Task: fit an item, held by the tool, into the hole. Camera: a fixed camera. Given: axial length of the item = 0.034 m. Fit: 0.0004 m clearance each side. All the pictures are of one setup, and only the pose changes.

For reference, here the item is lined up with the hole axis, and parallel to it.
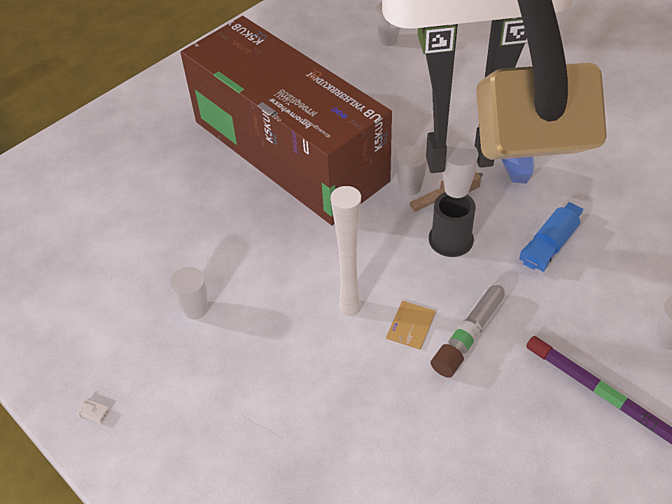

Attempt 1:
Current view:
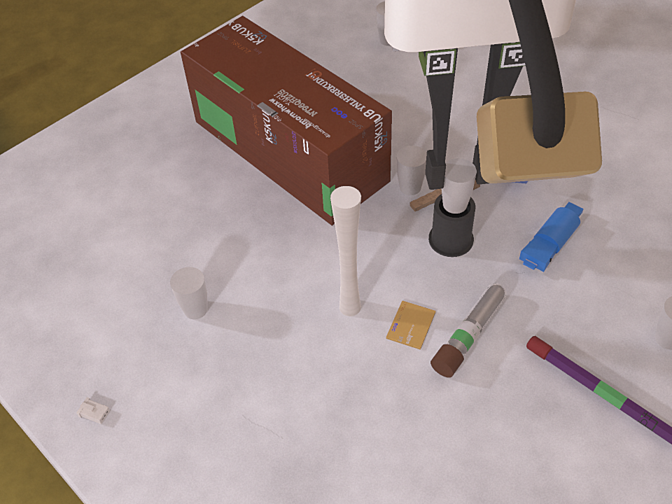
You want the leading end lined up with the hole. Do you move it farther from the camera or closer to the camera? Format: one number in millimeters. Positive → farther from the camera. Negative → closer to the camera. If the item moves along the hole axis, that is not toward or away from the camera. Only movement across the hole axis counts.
0.0
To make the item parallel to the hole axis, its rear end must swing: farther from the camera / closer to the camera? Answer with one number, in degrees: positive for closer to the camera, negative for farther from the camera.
0.1
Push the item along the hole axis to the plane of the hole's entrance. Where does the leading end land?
(454, 205)

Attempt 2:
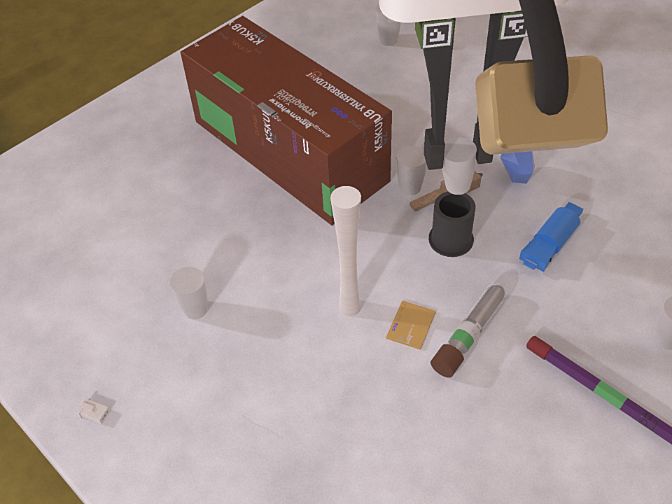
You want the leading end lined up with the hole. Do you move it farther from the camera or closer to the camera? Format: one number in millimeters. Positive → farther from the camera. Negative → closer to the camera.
1.9
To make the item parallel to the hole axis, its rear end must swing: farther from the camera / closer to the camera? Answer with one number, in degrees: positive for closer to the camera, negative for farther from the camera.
-0.8
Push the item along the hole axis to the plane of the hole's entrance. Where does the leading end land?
(455, 208)

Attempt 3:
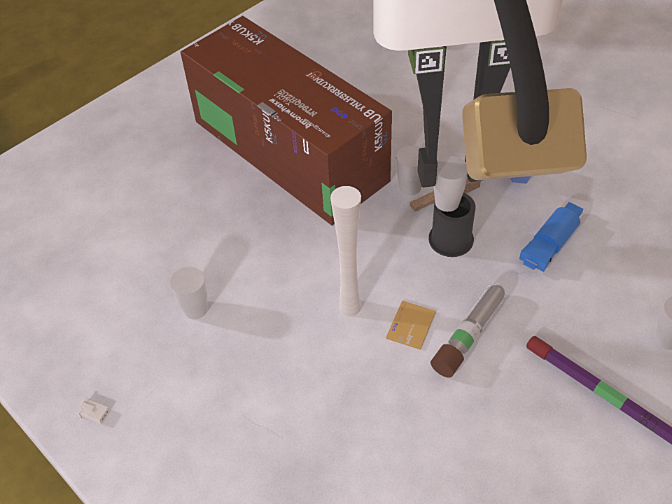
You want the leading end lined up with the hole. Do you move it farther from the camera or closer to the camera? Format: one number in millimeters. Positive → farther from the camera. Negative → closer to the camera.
-1.5
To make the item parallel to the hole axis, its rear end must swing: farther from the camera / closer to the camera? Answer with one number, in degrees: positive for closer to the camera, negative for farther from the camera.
1.9
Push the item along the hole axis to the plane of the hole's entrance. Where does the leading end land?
(446, 203)

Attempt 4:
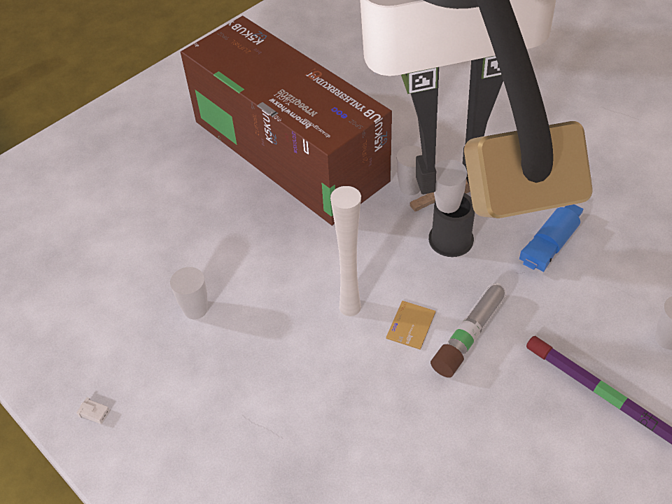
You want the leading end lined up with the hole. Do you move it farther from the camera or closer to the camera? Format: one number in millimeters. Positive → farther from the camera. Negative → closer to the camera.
-0.7
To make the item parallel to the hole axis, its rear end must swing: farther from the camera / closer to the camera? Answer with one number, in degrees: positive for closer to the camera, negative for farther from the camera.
-5.3
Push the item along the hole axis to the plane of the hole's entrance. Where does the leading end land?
(447, 204)

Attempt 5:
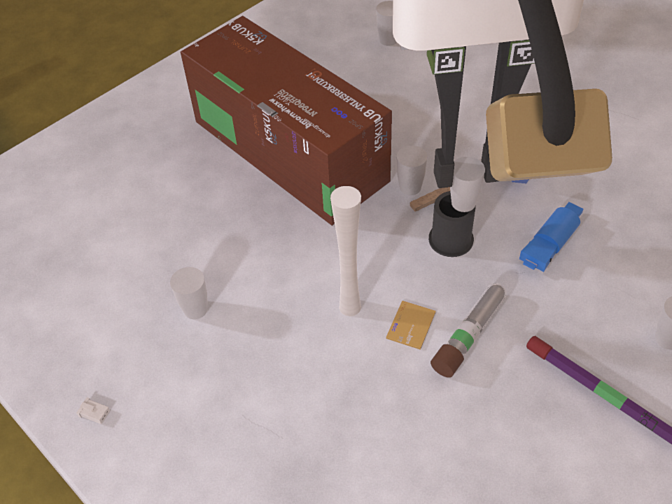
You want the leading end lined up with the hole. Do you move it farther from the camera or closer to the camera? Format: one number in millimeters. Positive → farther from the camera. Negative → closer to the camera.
-1.7
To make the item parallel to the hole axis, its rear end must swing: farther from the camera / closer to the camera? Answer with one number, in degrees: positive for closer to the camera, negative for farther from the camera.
0.0
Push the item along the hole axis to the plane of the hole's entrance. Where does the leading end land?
(463, 204)
